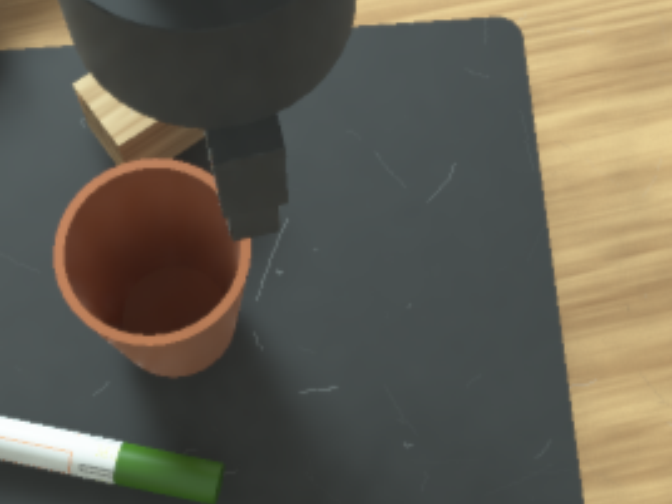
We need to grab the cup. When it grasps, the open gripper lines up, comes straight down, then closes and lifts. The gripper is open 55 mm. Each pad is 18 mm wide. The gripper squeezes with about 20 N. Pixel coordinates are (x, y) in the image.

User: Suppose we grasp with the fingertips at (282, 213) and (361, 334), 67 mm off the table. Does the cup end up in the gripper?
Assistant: No
